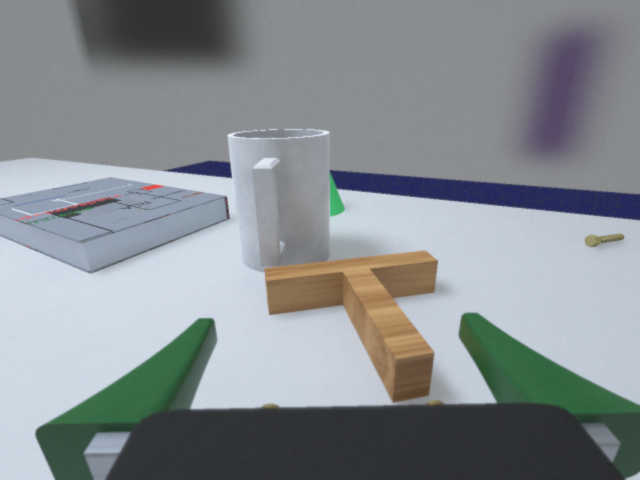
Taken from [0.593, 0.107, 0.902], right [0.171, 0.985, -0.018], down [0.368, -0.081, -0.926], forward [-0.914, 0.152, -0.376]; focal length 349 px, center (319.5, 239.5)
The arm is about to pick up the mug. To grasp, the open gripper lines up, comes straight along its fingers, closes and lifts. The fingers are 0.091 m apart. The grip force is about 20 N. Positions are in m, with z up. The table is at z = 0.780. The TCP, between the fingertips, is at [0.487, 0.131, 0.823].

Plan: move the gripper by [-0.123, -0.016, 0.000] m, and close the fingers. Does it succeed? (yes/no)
yes

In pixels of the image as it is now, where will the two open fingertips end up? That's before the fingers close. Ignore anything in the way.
[209, 225] and [342, 222]
